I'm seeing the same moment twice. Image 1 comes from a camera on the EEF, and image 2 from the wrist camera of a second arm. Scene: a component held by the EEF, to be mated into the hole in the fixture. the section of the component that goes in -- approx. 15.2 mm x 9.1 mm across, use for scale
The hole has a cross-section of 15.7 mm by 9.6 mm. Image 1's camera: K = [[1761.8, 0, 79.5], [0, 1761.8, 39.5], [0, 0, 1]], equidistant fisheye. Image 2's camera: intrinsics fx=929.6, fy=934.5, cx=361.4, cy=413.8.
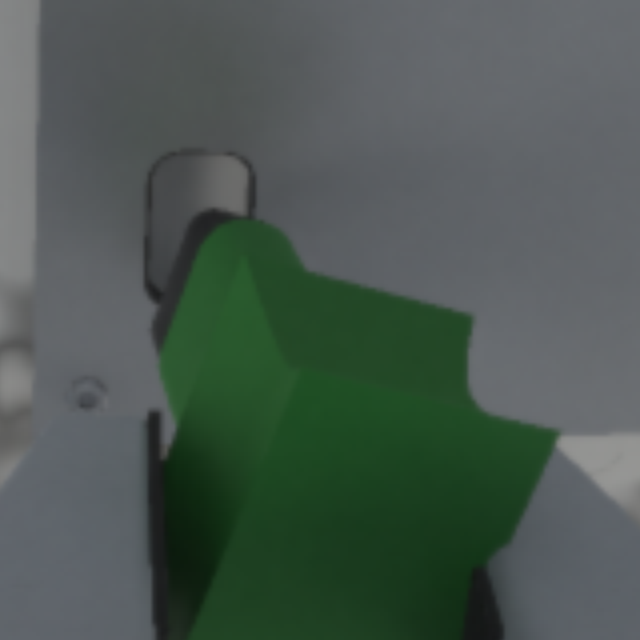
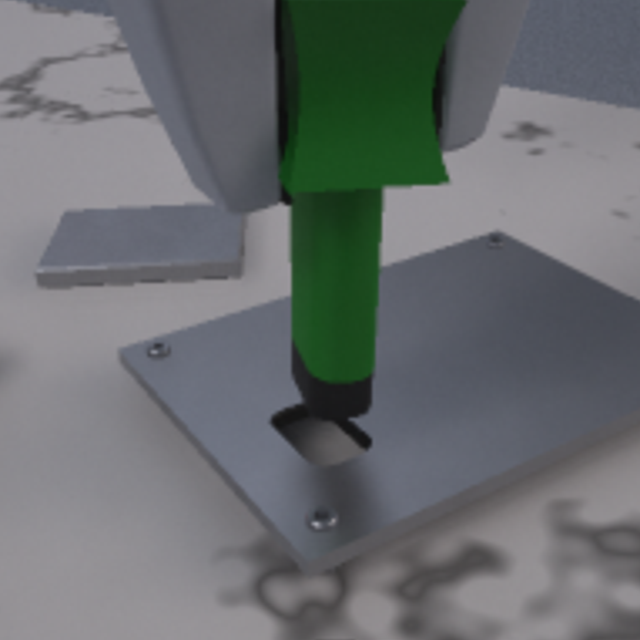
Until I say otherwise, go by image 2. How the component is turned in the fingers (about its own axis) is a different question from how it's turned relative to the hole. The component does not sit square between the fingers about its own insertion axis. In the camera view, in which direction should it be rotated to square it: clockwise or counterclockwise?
Counterclockwise
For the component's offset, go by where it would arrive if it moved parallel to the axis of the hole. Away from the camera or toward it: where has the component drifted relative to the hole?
Toward it
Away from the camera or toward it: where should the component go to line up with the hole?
Away from it
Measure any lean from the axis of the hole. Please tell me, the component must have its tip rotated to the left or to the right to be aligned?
To the right.
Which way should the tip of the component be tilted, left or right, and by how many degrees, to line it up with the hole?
Right, 3.6 degrees
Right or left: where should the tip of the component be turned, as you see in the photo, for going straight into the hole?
right
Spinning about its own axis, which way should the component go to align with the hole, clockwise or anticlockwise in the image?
It should go anticlockwise.
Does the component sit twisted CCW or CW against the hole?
It sits twisted 17.0° CW.
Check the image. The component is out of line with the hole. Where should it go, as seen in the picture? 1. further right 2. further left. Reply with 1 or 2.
2
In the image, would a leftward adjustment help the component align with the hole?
Yes
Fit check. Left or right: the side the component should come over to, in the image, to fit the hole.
Left
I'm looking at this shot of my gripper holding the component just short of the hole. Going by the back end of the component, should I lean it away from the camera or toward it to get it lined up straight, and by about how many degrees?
Toward the camera, 2.0°
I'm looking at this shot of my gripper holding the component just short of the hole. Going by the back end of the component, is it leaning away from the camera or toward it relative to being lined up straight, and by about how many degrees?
Away from the camera, 2.0°
